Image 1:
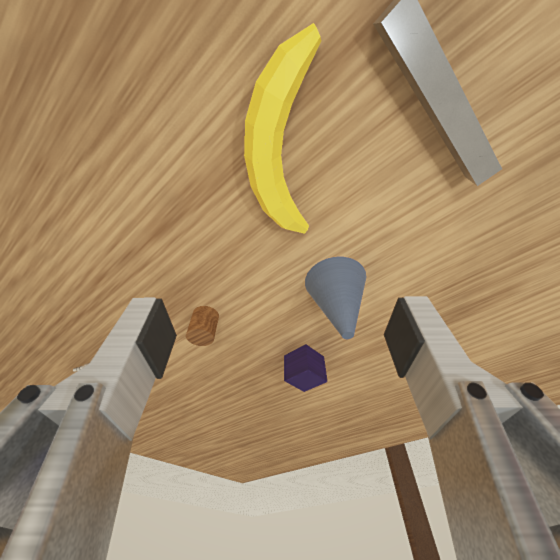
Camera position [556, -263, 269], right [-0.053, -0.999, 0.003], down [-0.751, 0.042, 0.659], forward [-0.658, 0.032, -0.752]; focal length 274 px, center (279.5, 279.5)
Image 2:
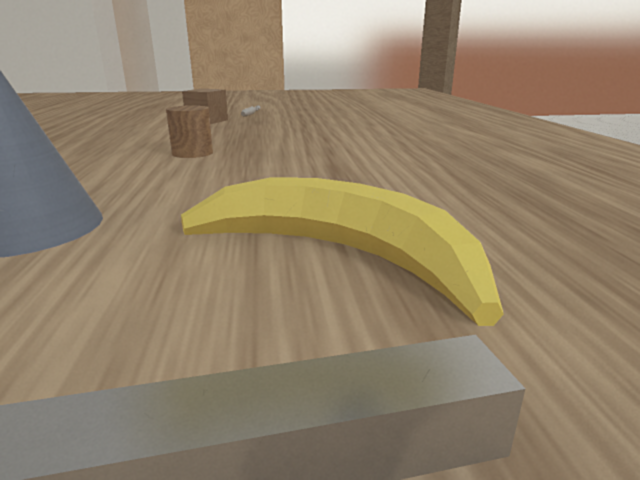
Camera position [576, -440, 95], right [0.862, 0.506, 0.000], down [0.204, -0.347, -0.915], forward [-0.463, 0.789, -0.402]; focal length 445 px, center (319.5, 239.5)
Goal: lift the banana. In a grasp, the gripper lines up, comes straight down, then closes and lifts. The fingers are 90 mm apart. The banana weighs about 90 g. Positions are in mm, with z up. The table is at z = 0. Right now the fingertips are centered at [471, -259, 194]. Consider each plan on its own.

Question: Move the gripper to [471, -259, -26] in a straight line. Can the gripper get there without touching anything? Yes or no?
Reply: No

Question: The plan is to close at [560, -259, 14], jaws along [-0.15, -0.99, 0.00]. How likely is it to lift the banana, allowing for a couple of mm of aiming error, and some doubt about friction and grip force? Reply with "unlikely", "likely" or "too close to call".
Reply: unlikely

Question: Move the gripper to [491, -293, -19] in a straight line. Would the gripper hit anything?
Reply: Yes.

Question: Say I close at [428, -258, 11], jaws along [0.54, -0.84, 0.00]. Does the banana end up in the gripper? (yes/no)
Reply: yes

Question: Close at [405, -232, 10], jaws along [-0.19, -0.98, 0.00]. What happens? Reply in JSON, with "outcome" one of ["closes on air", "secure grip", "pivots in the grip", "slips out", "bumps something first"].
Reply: {"outcome": "bumps something first"}

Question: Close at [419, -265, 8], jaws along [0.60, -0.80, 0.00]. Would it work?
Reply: Yes.

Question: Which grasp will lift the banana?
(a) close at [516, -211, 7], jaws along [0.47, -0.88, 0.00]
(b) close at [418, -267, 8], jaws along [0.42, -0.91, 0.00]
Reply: (b)
